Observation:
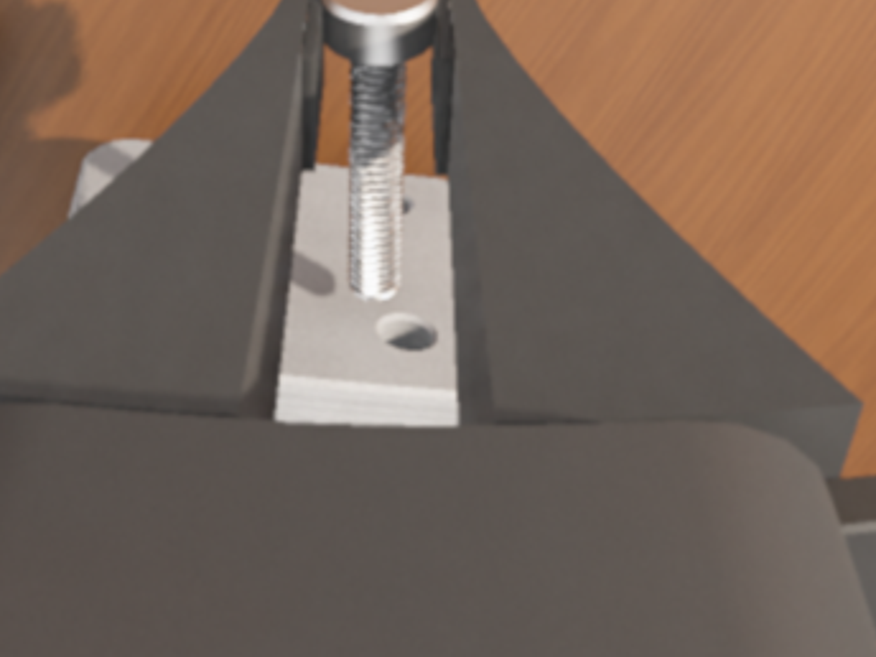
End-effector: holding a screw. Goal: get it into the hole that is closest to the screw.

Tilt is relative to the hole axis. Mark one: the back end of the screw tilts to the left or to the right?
left

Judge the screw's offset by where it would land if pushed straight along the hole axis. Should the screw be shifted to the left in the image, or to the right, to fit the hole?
It should be shifted to the right.

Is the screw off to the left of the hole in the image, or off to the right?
It's off to the left.

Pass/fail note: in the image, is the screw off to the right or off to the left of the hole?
Off to the left

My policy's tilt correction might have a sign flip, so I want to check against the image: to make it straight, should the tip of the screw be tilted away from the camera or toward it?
The tip should be tilted toward the camera.

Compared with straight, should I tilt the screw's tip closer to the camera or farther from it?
Closer to the camera.

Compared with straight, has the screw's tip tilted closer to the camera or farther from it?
Farther from the camera.

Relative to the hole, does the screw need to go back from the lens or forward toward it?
Forward toward the lens, 3 mm.

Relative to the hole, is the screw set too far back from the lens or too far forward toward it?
Too far back from the lens, 3 mm.

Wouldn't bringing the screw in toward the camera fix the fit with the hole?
Yes
